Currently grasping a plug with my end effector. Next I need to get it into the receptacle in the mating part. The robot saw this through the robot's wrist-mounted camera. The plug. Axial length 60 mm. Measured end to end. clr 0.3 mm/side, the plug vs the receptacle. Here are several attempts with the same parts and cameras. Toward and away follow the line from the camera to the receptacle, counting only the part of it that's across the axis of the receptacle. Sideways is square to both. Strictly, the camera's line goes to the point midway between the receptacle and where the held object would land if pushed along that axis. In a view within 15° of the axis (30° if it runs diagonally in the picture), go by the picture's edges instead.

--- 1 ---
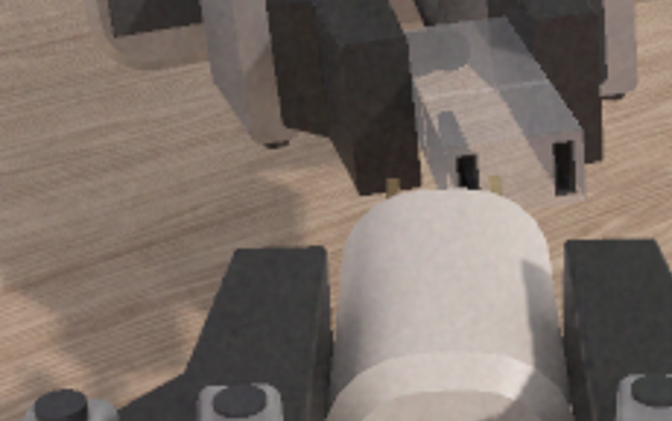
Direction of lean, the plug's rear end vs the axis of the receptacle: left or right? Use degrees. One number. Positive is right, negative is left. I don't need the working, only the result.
-8
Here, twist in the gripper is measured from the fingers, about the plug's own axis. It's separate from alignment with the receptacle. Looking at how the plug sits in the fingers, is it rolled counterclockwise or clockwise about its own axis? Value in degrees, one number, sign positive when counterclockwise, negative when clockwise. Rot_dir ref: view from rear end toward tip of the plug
0
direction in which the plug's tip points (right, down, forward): [-0.02, -0.51, 0.86]

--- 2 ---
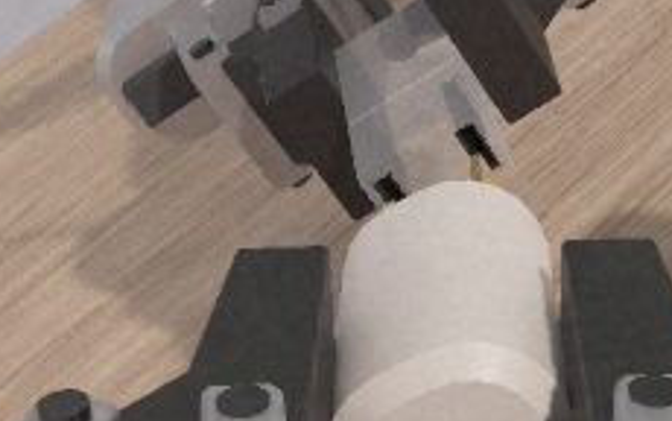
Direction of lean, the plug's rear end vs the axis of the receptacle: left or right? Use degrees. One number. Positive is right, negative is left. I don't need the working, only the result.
-6
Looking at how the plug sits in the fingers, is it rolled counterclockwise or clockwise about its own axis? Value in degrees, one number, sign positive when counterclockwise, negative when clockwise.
29
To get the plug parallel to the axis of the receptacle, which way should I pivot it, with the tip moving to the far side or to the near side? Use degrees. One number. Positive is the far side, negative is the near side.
-3
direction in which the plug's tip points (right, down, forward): [-0.02, -0.51, 0.86]

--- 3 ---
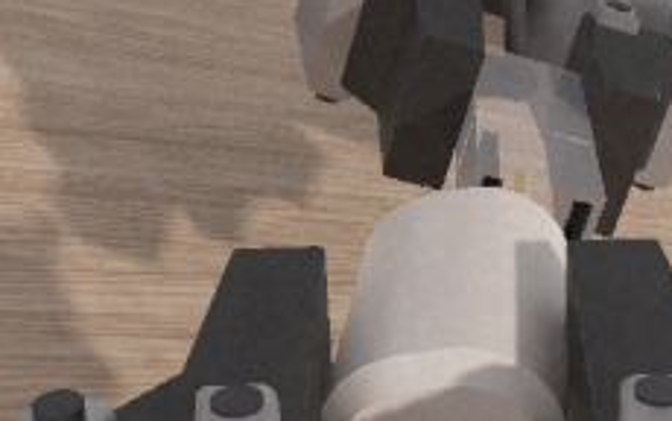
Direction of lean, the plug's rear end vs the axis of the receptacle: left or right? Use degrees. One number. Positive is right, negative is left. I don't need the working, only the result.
-4
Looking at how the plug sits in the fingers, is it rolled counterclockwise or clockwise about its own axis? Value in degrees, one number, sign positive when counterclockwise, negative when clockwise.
11
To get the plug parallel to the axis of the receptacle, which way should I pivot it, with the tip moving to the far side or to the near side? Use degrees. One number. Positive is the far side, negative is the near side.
-1
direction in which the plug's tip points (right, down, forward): [0.07, -0.51, 0.86]
